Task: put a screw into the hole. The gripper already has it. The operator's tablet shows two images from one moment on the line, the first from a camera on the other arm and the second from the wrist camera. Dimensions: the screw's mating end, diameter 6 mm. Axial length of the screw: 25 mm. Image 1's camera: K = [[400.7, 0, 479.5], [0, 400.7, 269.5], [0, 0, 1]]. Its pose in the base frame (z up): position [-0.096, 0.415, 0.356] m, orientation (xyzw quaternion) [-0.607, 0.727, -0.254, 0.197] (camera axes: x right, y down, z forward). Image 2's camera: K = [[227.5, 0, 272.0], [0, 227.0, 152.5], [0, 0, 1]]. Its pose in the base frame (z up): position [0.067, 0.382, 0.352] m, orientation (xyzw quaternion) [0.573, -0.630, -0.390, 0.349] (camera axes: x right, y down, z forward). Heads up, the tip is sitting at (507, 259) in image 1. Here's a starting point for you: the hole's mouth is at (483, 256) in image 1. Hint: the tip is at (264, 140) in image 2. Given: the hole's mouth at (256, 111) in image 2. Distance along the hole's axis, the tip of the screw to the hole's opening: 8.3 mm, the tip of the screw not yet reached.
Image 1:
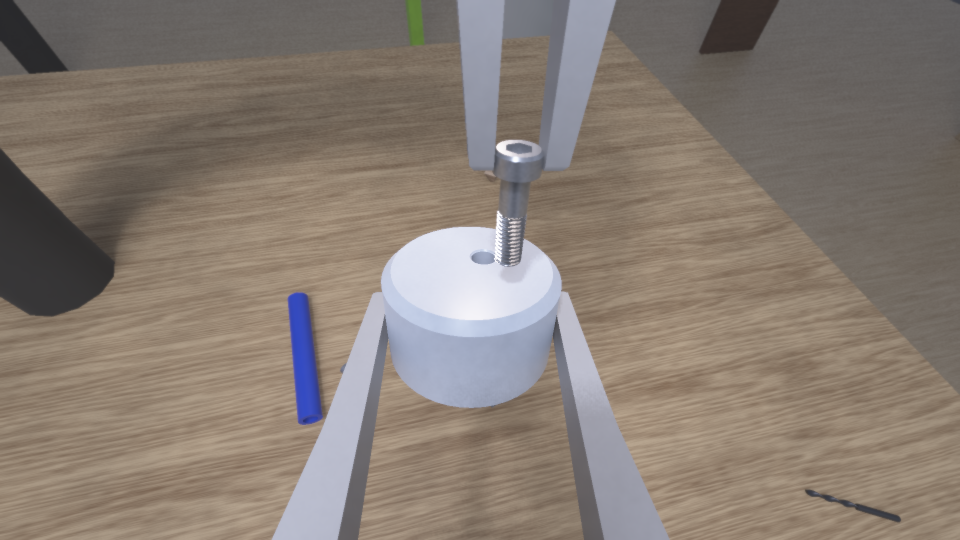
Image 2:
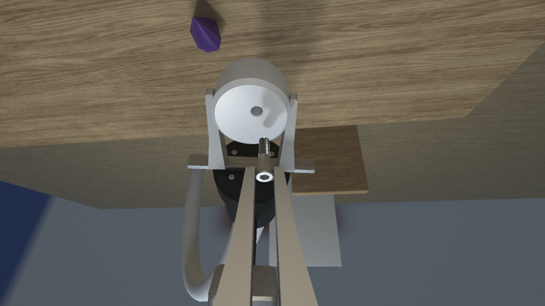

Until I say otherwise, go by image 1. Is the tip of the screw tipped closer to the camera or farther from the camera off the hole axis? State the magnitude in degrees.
4° farther

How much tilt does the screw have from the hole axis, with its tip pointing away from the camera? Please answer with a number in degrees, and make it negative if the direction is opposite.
4

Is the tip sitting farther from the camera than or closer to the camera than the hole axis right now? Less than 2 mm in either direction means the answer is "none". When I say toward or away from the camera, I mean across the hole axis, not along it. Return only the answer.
Closer
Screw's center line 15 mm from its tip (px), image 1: (513, 197)
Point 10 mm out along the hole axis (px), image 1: (485, 222)
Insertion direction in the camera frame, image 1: [-0.03, 0.82, 0.57]
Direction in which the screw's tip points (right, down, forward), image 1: [-0.04, 0.78, 0.63]
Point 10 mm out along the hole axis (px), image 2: (256, 123)
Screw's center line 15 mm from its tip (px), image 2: (264, 161)
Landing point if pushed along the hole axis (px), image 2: (264, 130)
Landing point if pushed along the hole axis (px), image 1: (505, 289)
